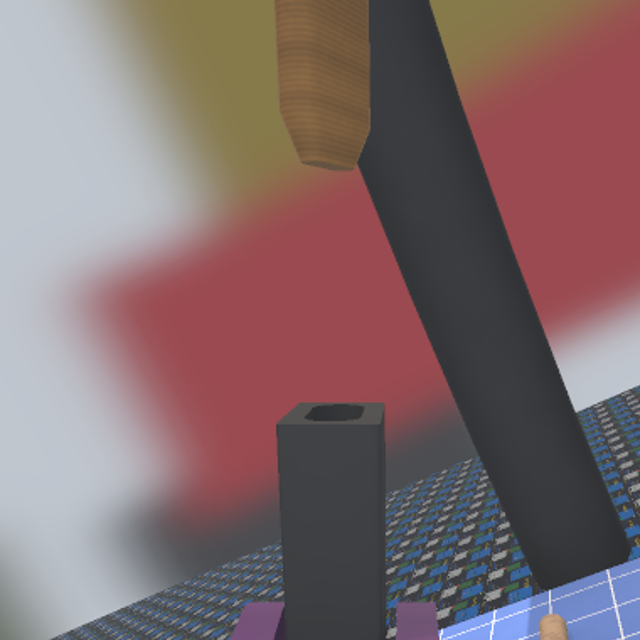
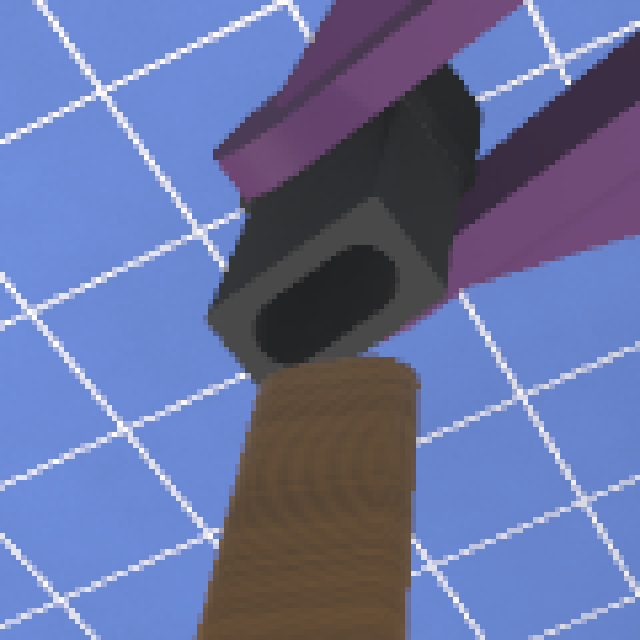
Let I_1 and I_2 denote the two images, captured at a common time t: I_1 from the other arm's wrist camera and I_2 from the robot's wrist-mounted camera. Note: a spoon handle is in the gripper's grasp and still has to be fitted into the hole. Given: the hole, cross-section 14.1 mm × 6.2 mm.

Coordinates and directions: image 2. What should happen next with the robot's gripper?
Turn the spoon handle 29.1° anticlockwise, as seen from its rear end. Shift the spoon handle 2.6 mm to the left and 3.6 mm further from the camera. Then guide it straight in.
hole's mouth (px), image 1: [335, 412]
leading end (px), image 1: [328, 166]
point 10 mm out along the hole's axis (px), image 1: [333, 321]
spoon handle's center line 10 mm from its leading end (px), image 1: [325, 51]
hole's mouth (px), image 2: [325, 305]
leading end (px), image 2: [340, 374]
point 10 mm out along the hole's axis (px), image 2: [314, 343]
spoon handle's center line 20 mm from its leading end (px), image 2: [326, 470]
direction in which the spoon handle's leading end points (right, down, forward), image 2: [0.04, -0.41, 0.91]
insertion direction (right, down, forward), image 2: [0.07, -0.43, 0.90]
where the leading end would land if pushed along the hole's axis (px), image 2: [364, 274]
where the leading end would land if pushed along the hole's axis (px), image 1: [334, 417]
